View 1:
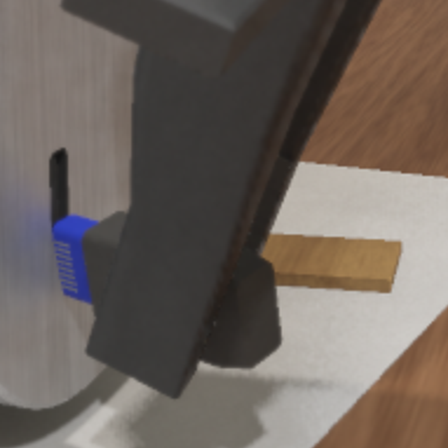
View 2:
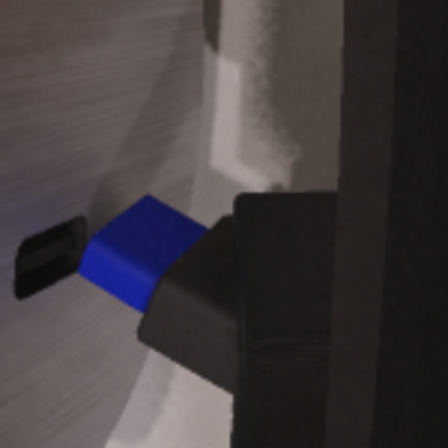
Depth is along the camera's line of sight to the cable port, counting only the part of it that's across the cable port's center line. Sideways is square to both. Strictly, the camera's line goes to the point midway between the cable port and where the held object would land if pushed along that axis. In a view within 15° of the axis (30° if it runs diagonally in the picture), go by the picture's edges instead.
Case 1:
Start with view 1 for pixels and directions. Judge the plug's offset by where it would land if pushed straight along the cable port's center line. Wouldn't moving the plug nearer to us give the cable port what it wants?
Yes
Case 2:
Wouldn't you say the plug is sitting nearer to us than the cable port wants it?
No
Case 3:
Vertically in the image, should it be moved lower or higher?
Higher
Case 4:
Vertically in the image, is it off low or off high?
Low
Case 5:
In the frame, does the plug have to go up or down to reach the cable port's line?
It has to go up in the frame.
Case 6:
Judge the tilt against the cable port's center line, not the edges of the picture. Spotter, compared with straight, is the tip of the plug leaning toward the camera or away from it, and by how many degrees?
Away from the camera, 18.5°
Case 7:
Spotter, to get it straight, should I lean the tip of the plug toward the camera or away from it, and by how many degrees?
Toward the camera, 18.5°
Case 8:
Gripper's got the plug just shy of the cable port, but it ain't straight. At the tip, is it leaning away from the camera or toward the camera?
Away
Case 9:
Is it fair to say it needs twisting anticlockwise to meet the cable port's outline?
No
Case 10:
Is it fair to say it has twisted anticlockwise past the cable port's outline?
Yes
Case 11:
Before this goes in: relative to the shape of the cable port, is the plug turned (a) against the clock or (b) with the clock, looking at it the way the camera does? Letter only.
a
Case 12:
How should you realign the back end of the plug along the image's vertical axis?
Tilt it up
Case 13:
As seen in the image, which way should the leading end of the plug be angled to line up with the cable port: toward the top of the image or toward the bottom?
bottom
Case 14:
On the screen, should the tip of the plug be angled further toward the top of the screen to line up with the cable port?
No
